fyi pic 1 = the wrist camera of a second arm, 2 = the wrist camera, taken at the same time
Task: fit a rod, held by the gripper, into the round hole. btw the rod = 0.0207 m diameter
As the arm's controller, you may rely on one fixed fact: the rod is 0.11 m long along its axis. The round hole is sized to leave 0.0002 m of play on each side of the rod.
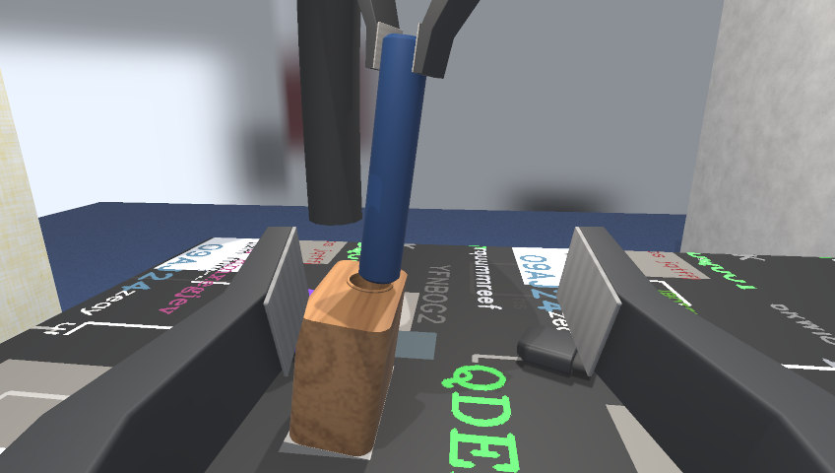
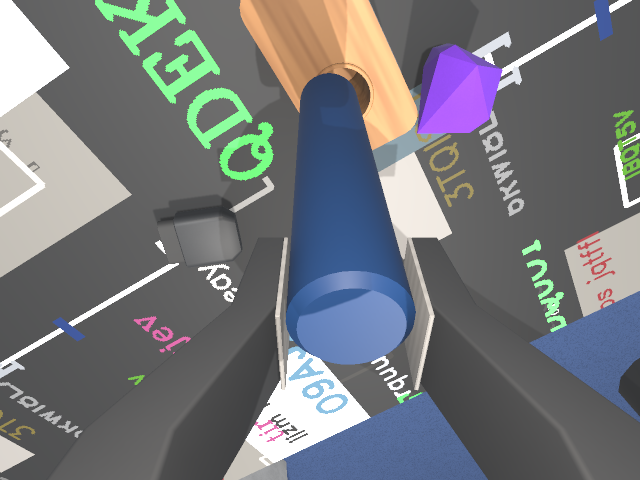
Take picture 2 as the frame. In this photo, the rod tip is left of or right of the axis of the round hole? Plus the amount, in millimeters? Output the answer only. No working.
Left, 5.0 mm
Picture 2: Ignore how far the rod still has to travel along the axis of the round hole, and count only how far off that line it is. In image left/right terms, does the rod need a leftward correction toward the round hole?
No
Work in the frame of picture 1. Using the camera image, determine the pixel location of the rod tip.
[378, 276]
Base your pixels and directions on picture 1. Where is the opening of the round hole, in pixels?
[370, 280]
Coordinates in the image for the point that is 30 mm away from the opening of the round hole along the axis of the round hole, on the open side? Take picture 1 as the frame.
[377, 224]
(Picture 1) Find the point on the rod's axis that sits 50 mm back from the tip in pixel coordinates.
[390, 177]
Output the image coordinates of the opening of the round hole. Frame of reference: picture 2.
[341, 97]
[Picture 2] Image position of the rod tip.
[328, 101]
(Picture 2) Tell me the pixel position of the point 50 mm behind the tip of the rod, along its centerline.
[334, 161]
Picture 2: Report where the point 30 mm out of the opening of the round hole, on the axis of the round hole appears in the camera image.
[345, 127]
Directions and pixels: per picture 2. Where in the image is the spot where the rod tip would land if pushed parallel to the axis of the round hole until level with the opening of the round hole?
[328, 97]
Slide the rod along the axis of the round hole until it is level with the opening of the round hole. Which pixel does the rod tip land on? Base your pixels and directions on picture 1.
[377, 284]
